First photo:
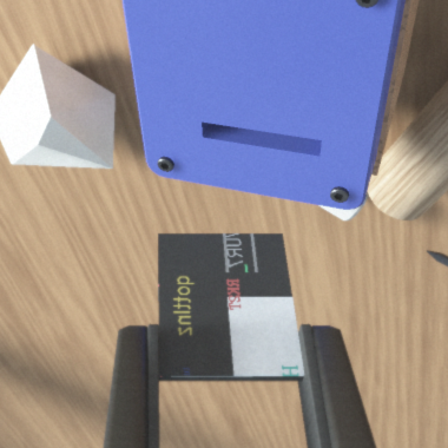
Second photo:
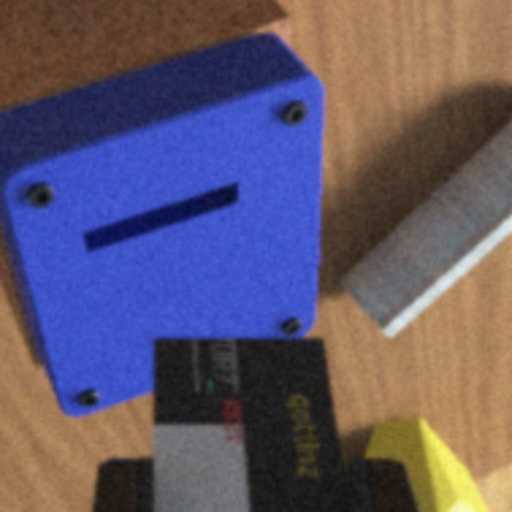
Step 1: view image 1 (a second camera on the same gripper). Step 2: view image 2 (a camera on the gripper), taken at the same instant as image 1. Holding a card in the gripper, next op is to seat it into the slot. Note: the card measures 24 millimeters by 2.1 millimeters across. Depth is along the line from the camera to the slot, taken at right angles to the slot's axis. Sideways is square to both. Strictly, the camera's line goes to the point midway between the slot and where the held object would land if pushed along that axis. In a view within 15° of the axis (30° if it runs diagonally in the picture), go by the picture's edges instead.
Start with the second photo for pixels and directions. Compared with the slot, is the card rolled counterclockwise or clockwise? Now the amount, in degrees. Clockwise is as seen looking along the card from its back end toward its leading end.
6 degrees clockwise
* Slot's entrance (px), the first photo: (260, 138)
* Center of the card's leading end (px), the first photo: (219, 236)
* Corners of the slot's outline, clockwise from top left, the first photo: (201, 121), (321, 140), (320, 156), (202, 137)
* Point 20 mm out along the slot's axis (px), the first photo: (233, 203)
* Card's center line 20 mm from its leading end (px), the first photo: (226, 320)
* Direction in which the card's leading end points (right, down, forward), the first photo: [0.00, -0.79, 0.62]
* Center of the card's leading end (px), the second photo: (237, 340)
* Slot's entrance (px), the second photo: (162, 217)
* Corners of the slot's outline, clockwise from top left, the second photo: (83, 232), (238, 181), (239, 202), (87, 253)
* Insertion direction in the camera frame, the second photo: [-0.35, -0.71, 0.62]
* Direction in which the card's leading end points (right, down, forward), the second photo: [0.00, -0.79, 0.62]
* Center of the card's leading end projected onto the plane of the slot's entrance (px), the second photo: (162, 218)
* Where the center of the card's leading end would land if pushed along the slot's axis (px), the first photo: (260, 138)
